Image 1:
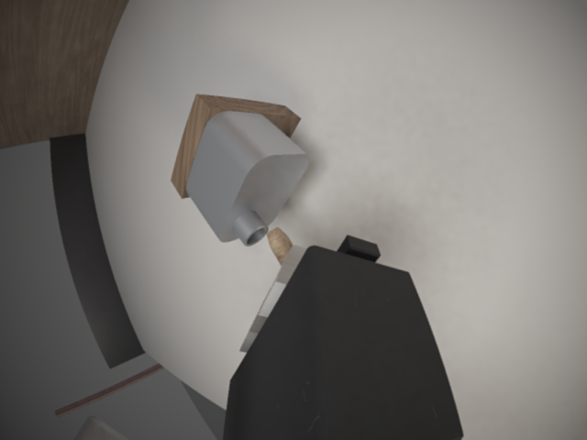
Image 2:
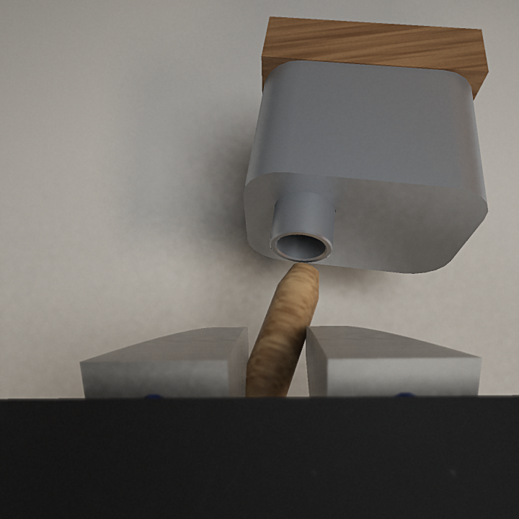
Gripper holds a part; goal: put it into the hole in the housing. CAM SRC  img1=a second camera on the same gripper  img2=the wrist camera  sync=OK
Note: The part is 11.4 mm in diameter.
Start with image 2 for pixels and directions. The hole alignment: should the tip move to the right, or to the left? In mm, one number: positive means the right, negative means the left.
-1.9
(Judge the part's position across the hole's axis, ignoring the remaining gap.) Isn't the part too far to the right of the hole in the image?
Yes
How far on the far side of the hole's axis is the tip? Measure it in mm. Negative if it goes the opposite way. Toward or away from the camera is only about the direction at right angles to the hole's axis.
10.0
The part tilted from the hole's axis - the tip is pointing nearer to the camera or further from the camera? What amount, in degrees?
1° further
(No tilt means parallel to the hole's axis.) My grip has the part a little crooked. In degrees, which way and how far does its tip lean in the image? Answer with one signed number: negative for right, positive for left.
-13°
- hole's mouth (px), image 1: (256, 236)
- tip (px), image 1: (272, 230)
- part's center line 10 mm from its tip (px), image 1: (281, 246)
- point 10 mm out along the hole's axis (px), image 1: (268, 250)
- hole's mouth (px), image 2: (300, 248)
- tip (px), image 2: (305, 270)
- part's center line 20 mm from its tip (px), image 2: (281, 337)
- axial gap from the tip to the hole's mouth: 1.0 mm
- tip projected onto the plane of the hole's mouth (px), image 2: (306, 267)
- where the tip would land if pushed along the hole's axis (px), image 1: (271, 229)
